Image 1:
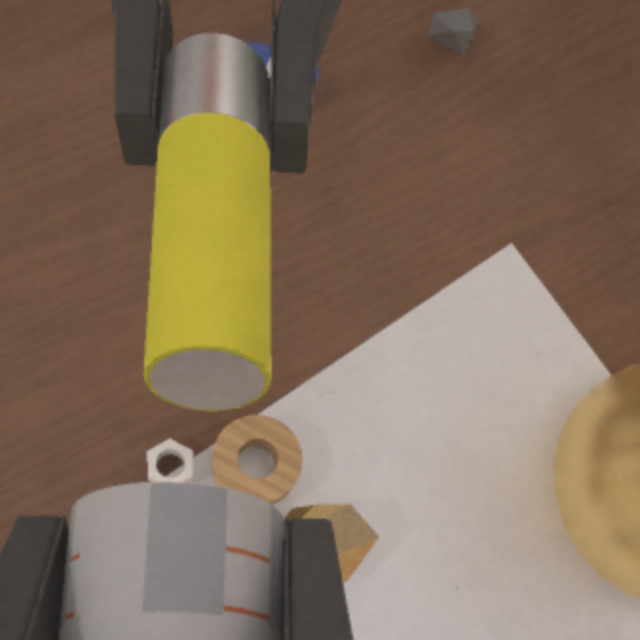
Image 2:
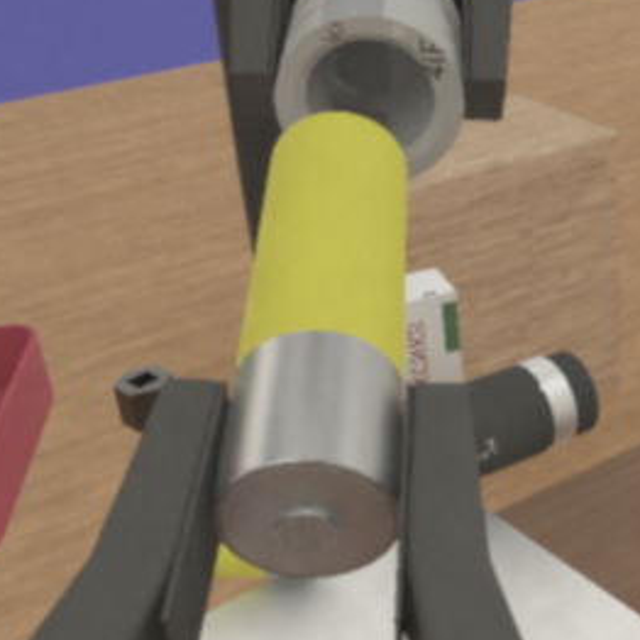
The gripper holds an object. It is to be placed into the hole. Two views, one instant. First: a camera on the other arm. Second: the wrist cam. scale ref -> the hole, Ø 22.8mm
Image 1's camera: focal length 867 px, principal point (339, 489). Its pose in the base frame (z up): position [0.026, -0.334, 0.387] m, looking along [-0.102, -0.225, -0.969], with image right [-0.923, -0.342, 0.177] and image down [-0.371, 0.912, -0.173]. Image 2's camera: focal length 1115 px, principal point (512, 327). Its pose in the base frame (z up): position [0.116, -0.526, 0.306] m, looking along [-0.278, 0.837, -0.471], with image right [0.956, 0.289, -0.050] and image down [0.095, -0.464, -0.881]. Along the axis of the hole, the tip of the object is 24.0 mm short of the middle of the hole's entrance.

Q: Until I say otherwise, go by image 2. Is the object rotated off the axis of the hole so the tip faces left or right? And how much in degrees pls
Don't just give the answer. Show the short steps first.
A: Tip at (339, 169)
50 mm back along its center line: (319, 395)
If it were straight, that would be at (311, 381)
The difference has a component of 9.4 px right
At about 8.24 px/mm, that's 9.4 / 8.24 = 1.1 mm
Its tail end leans asin(1.1 / 50) = 1° that way, so its tip points left
Final answer: Left, 1°

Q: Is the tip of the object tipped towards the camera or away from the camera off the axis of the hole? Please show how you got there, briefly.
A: If it were straight, the object would be seen about 31° from end-on
It's seen about 34° from end-on
Its tail end leans 34 - 31 = 3° away from the camera, so its tip points towards the camera
Final answer: Towards
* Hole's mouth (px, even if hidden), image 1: (179, 520)
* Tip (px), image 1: (208, 381)
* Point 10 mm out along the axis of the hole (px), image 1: (182, 461)
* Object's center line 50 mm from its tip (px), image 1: (214, 154)
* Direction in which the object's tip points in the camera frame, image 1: [0.04, 0.91, -0.40]
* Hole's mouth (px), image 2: (370, 105)
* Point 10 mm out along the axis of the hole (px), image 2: (367, 133)
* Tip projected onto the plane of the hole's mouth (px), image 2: (349, 97)
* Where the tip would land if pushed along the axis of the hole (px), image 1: (202, 517)
